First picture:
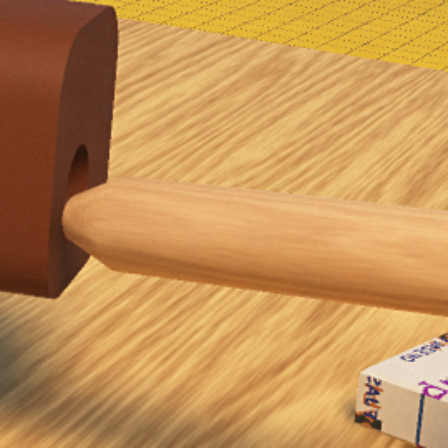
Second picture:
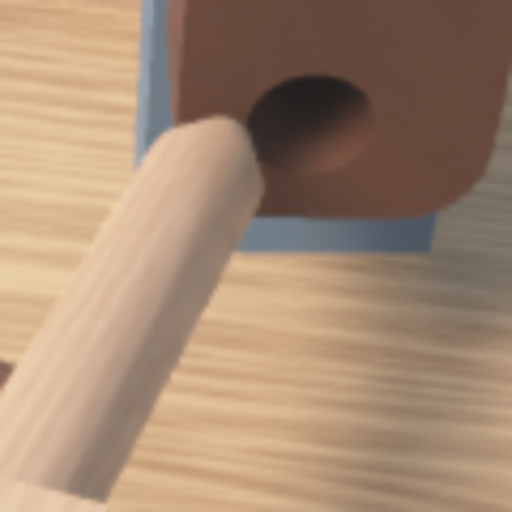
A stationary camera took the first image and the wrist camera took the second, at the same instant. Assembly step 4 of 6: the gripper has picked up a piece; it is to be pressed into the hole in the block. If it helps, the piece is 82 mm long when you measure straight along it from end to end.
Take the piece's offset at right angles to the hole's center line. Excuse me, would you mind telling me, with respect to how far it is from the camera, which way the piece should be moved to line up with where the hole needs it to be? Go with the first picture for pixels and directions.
Farther from the camera
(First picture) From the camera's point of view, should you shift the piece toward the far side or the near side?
The far side
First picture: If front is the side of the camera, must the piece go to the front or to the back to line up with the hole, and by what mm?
To the back, 8 mm.
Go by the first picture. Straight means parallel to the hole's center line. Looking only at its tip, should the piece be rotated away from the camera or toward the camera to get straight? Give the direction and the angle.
Toward the camera, 21.6°
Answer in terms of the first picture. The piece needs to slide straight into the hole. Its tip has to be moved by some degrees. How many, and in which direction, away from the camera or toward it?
21.6 degrees, toward the camera.
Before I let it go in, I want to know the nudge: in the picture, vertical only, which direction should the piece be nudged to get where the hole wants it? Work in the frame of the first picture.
Up
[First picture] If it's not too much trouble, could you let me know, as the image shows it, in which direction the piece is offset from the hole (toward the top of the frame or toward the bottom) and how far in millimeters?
Toward the bottom of the frame, 3 mm
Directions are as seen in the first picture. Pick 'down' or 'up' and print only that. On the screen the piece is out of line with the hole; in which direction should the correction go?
up
